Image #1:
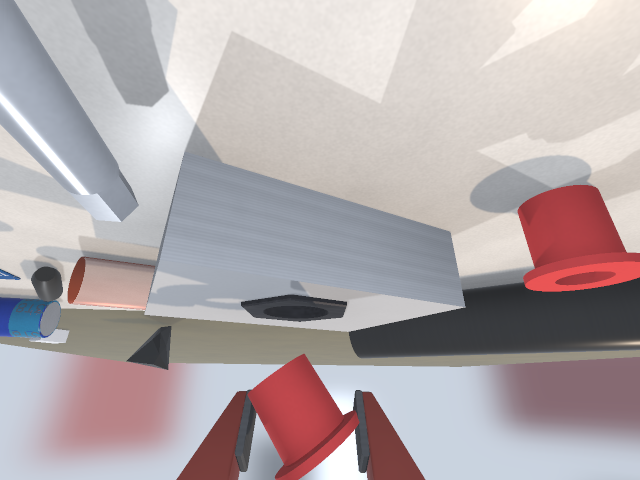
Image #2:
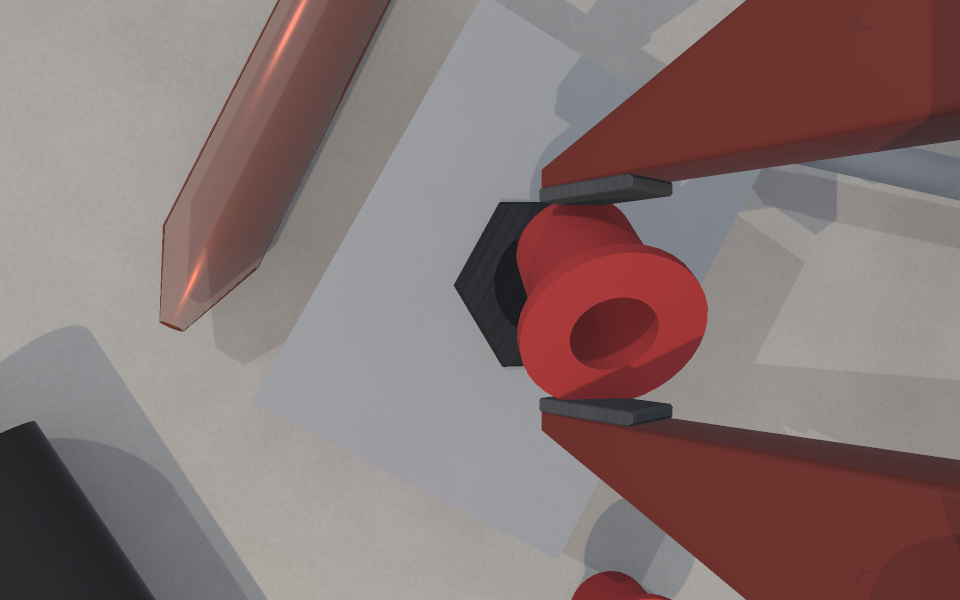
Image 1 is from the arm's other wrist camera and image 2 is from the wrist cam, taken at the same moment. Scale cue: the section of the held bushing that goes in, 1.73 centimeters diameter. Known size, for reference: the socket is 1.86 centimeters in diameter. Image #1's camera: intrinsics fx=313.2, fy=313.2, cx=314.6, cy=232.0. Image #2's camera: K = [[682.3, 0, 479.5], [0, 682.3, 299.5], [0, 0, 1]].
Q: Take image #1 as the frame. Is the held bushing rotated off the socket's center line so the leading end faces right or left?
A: Left
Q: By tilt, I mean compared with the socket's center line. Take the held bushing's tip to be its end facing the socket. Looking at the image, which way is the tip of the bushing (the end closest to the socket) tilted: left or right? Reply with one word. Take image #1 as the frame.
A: left
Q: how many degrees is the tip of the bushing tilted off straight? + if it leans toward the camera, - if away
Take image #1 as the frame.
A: -4°
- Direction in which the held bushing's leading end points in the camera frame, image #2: [-0.12, -0.57, 0.81]
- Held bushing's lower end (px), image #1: (277, 373)
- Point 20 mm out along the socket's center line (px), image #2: (583, 280)
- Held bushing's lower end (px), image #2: (575, 250)
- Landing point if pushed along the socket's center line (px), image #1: (280, 312)
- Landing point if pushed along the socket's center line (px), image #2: (548, 257)
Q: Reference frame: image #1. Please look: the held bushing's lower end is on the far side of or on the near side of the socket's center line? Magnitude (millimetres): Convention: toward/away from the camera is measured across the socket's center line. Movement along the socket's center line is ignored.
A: 0.4 mm to the far side
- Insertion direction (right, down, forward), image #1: [0.00, -0.91, 0.42]
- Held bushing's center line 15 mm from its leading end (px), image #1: (309, 429)
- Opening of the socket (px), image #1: (296, 312)
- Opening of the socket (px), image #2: (548, 283)
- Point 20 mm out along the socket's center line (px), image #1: (293, 392)
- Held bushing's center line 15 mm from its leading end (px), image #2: (602, 310)
